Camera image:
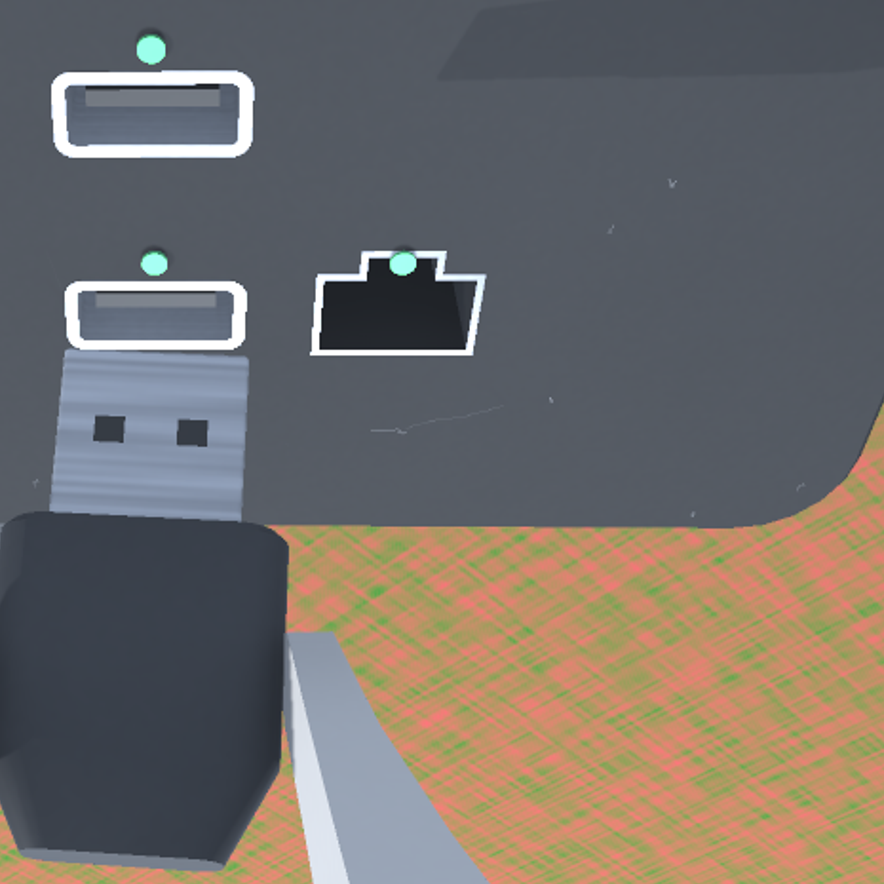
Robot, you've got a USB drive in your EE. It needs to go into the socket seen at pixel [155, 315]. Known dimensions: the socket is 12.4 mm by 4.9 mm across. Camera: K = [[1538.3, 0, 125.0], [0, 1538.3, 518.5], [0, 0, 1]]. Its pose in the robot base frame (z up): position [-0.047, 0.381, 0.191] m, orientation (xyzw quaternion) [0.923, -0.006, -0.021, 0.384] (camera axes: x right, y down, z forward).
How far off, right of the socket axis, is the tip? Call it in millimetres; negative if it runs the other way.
0.3
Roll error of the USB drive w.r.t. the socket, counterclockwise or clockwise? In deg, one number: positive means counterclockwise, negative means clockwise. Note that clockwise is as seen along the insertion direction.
0
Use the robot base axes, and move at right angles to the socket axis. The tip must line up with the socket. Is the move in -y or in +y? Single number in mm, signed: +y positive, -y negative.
-11.0
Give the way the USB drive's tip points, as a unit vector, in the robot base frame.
[0.05, 0.41, -0.91]
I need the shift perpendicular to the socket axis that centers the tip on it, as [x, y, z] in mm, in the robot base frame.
[-0.7, -11.0, 0.0]
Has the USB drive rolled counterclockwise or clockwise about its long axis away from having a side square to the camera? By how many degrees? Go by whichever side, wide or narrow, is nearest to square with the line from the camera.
Counterclockwise, 4 degrees
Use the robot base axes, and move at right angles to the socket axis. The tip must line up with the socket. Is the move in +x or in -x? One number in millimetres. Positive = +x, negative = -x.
-0.7
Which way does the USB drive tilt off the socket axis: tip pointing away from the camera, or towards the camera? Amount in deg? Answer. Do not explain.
Towards, 24 degrees
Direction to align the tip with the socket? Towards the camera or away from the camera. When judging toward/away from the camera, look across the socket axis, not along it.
Away
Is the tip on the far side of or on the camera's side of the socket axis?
Camera's side
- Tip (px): (157, 365)
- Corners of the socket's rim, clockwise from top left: (76, 290), (234, 290), (232, 339), (79, 339)
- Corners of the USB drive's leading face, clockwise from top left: (64, 346), (249, 354), (247, 384), (70, 376)
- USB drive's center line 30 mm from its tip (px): (124, 821)
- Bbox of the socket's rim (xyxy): [76, 290, 234, 339]
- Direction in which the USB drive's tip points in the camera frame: [0.07, -0.93, 0.35]
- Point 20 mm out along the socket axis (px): (149, 489)
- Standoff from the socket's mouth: 19.7 mm
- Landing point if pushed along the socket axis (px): (162, 198)
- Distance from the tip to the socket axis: 11.0 mm
